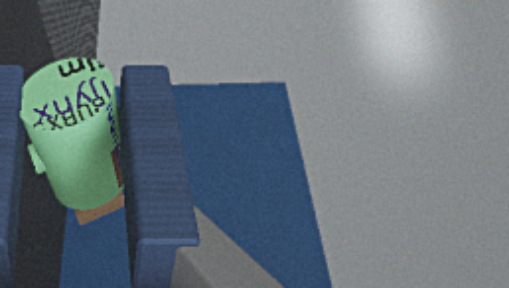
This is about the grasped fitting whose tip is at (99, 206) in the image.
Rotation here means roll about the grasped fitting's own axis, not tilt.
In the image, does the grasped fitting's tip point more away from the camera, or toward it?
away
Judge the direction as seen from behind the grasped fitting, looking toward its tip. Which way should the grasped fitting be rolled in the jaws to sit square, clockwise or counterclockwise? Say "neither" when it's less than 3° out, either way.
clockwise
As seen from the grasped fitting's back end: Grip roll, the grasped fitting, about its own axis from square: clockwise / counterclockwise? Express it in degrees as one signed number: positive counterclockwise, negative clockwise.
19
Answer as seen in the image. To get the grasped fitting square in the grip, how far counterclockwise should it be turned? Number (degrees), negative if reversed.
-19
